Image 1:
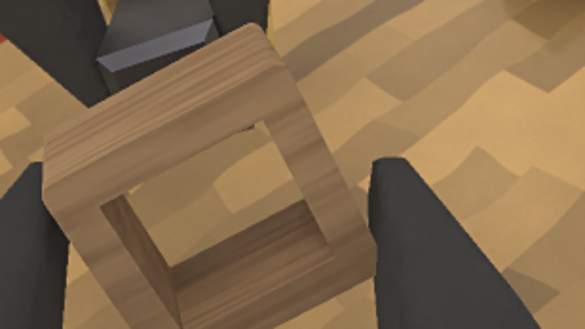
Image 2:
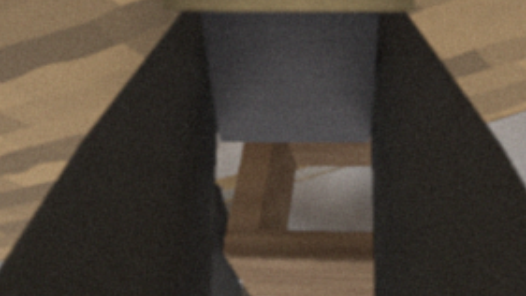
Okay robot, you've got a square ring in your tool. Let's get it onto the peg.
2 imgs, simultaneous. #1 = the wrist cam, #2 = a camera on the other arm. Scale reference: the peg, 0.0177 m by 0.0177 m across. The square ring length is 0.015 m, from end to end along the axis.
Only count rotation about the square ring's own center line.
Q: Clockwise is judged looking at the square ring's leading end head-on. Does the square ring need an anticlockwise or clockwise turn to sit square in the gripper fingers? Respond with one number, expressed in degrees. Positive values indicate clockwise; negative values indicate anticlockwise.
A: -25.5
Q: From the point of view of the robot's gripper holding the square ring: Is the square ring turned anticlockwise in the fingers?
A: Yes
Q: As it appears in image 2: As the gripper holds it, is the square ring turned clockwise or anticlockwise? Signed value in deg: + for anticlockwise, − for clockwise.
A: -25.5
